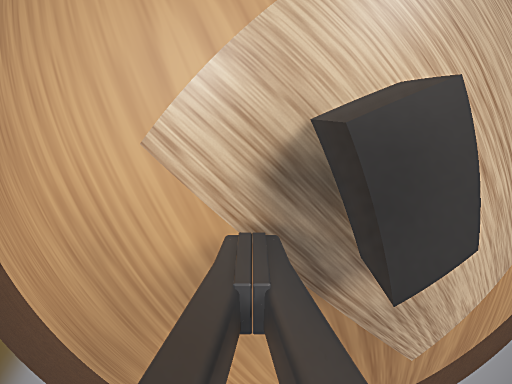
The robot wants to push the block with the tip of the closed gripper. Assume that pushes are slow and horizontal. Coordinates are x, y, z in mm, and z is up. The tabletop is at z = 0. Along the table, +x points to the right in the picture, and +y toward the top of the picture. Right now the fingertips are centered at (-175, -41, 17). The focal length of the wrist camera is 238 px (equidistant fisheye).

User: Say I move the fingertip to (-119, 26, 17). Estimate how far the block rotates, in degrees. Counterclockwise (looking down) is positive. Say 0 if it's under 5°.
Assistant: -49

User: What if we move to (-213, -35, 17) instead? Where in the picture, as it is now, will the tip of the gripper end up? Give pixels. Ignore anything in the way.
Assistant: (162, 243)

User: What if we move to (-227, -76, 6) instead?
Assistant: (158, 294)

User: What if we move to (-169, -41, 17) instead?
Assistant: (267, 256)
